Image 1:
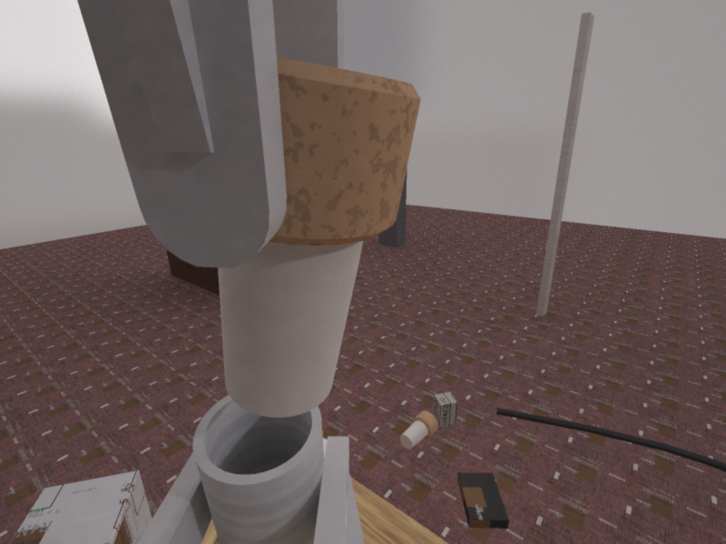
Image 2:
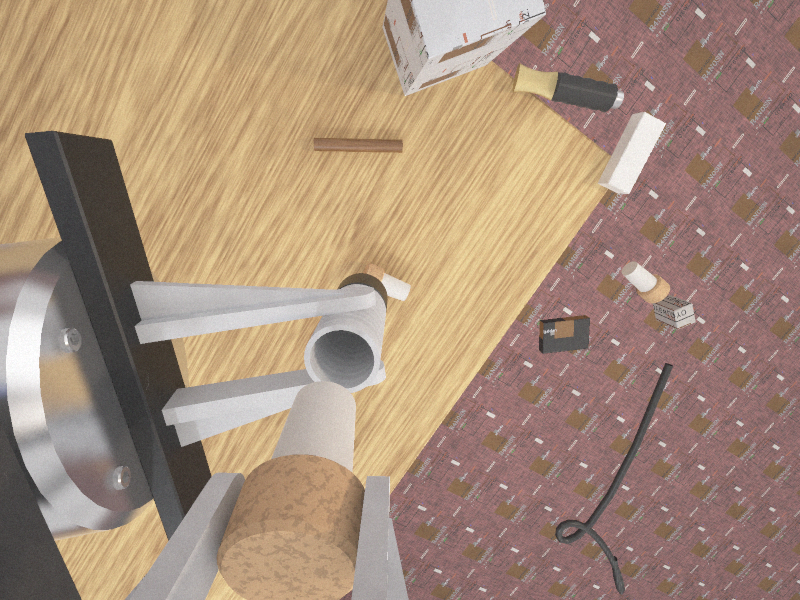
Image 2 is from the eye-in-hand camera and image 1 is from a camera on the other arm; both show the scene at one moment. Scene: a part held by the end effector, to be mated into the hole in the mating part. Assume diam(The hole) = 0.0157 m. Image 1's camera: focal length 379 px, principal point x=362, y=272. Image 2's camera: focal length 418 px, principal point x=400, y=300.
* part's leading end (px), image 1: x=280, y=376
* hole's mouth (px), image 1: x=259, y=426
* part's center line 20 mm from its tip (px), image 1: x=292, y=231
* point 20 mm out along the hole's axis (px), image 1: x=240, y=313
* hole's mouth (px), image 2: x=342, y=360
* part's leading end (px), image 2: x=325, y=405
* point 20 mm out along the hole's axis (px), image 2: x=327, y=404
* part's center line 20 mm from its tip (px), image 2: x=308, y=482
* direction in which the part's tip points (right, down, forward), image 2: [-0.01, -0.45, 0.89]
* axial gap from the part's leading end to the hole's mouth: 12 mm
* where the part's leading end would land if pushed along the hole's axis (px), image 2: x=334, y=379
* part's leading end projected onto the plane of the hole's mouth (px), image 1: x=288, y=441
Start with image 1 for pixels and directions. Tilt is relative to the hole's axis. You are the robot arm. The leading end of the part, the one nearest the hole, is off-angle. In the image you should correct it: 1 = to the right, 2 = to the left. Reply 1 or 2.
1
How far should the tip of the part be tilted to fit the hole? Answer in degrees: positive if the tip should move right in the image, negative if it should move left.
+9°
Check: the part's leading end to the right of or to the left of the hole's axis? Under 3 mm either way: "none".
right
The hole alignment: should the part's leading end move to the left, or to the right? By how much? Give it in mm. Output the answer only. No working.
4 mm left
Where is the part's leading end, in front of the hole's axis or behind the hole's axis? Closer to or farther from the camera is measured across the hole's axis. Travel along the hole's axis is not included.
in front
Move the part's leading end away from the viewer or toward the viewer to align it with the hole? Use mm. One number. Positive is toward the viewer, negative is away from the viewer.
-4
